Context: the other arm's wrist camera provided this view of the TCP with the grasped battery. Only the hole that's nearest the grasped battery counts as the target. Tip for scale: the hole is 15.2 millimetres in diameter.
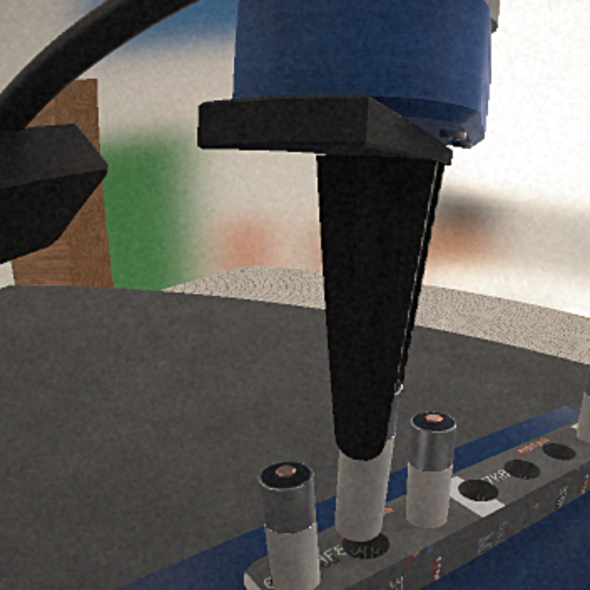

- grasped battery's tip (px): (358, 525)
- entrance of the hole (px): (365, 543)
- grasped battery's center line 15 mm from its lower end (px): (362, 488)
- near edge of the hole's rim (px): (366, 559)
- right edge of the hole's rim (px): (389, 543)
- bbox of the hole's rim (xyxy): [341, 529, 389, 559]
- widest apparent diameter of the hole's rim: 48 px
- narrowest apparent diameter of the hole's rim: 30 px
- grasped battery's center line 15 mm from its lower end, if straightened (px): (357, 483)
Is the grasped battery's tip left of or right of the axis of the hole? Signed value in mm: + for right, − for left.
-2.3
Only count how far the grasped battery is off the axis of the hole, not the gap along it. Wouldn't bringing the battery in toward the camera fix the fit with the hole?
No
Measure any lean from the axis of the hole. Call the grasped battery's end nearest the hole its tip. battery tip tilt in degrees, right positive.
-5
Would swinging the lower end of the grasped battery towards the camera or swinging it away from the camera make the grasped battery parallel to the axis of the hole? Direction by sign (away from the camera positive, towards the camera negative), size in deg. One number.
-9
